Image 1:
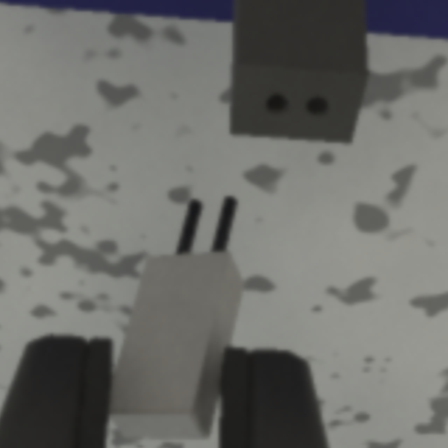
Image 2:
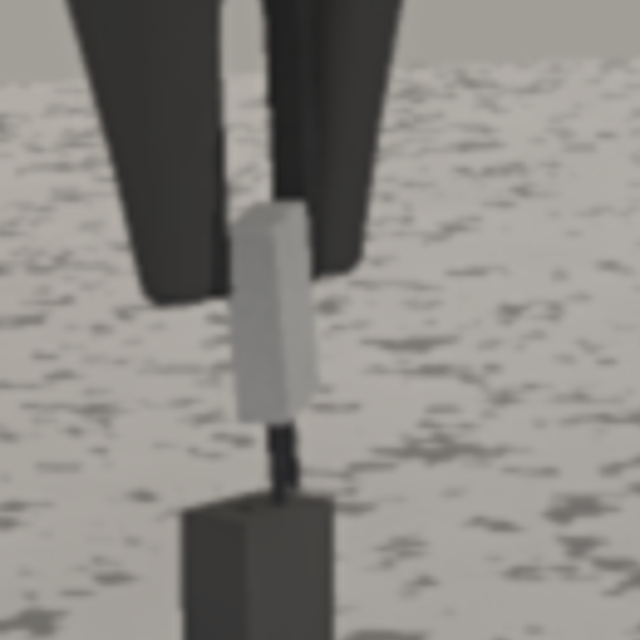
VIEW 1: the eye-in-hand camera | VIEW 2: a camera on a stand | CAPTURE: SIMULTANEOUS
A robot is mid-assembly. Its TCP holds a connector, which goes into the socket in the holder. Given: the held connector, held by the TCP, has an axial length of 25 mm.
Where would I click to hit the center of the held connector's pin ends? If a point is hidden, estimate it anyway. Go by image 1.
[213, 202]

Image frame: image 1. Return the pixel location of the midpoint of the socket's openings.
[296, 105]

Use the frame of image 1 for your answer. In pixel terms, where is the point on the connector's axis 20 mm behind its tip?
[168, 380]

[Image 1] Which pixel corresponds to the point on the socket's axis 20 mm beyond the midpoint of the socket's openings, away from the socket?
[298, 283]

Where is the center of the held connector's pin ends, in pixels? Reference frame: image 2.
[286, 495]

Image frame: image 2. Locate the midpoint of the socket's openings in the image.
[256, 504]

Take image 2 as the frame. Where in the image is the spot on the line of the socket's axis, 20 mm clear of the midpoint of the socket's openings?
[253, 277]

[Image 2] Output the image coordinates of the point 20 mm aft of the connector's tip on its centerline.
[267, 269]

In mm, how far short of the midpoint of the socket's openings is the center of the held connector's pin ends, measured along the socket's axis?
3.2 mm

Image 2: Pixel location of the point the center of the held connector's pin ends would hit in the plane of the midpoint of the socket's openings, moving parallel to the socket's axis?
[286, 533]

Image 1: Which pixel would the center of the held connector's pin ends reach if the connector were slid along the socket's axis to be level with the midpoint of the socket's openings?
[214, 177]

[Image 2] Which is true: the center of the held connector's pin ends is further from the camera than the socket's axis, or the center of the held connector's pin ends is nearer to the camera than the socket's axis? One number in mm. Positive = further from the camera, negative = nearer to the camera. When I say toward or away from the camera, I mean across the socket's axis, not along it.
-11.1

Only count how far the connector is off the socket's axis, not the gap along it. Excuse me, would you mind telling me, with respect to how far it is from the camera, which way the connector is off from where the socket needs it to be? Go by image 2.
Too near the camera

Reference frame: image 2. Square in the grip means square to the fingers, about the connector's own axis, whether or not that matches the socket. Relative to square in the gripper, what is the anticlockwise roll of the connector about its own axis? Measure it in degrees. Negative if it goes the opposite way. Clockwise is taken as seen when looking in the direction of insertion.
22.9

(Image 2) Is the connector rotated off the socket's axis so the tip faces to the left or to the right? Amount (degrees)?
Right, 3.8°

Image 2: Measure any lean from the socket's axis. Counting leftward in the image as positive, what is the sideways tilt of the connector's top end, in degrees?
3.8°

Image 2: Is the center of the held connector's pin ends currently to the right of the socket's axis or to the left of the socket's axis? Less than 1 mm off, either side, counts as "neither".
Right

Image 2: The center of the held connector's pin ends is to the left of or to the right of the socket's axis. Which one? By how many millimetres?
Right, 2.5 mm

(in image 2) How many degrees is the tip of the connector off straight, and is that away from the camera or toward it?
8.9°, away from the camera

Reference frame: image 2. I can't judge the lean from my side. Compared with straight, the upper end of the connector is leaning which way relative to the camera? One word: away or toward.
toward

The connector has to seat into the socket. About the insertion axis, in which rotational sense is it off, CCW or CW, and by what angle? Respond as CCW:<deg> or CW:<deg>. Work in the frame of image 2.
CCW:22.6

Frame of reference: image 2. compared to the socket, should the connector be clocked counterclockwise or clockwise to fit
clockwise

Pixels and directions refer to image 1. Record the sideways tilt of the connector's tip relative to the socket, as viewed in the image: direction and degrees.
Right, 9.4°

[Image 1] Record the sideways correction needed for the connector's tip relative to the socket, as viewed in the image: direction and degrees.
Left, 9.4°
